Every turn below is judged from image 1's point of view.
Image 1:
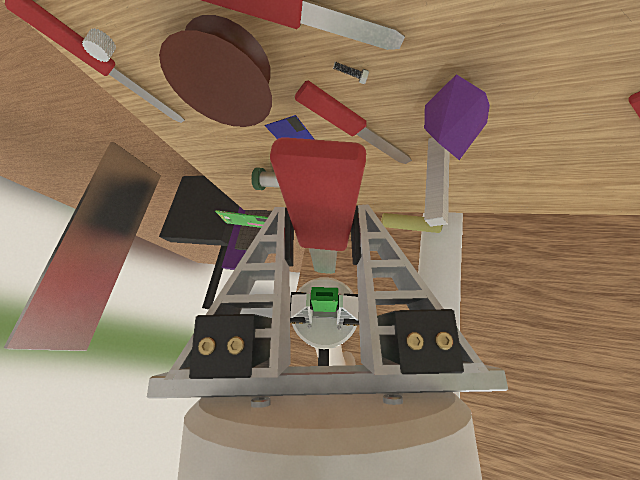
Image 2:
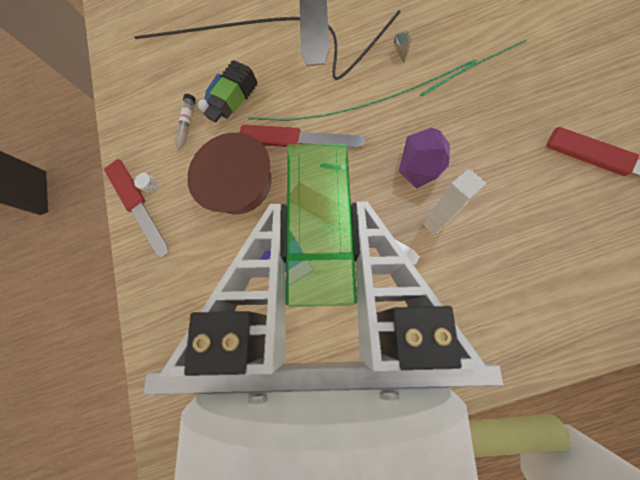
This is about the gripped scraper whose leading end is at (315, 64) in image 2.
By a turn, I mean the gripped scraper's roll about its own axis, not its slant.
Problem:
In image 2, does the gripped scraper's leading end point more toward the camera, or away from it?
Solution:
toward

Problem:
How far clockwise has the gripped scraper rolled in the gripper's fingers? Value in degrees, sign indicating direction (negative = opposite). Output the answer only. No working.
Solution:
7
